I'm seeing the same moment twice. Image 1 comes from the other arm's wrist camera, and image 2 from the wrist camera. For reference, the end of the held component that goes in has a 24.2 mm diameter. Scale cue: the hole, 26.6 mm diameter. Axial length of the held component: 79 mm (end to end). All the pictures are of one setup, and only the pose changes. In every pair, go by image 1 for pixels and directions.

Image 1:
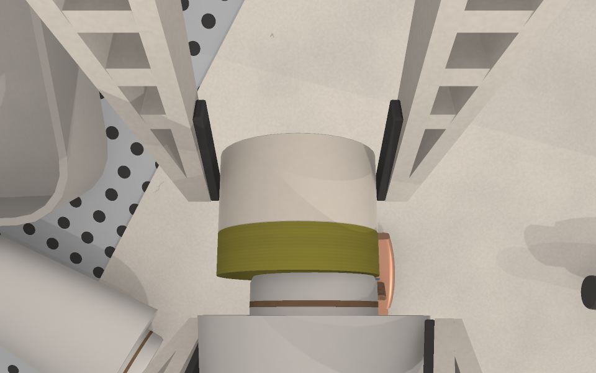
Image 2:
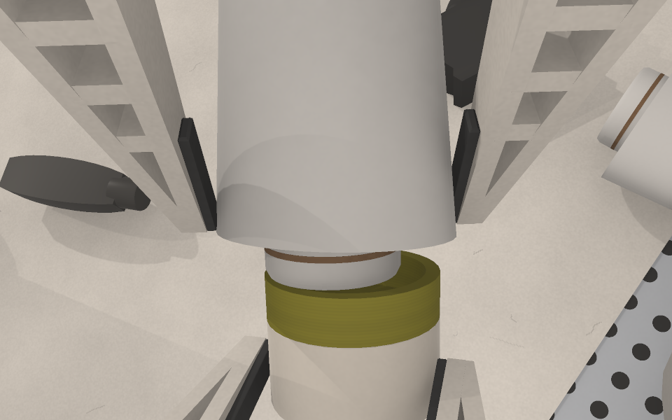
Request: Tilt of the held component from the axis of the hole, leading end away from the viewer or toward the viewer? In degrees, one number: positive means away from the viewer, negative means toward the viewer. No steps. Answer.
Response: 0
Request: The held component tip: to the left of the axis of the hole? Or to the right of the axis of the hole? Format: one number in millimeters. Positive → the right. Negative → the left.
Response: 3.0
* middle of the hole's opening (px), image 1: (297, 276)
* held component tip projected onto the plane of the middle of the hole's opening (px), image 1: (313, 275)

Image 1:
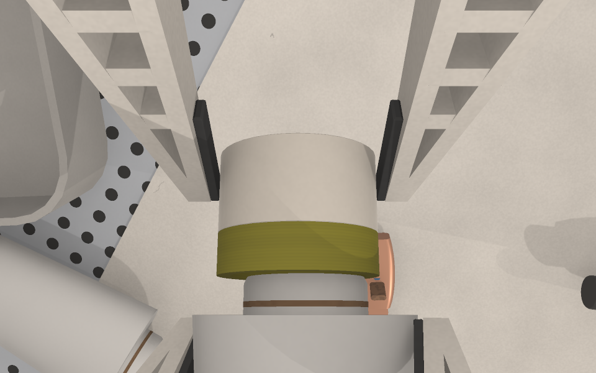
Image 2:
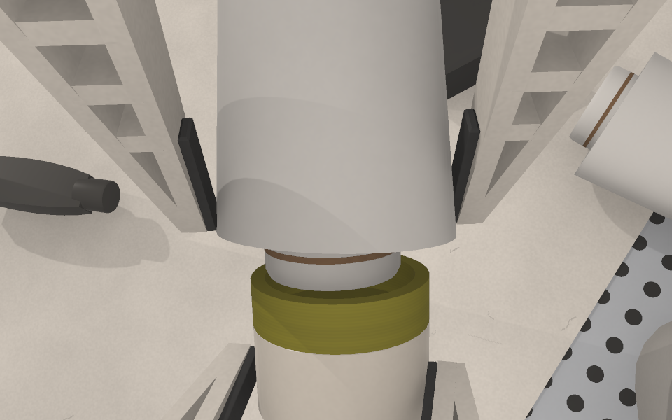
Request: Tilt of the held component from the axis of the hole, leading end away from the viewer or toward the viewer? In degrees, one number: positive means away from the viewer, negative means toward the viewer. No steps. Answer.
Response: 0
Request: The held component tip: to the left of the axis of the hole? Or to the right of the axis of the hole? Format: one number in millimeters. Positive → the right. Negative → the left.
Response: 1.5
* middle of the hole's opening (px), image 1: (297, 276)
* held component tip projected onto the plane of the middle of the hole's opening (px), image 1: (305, 276)
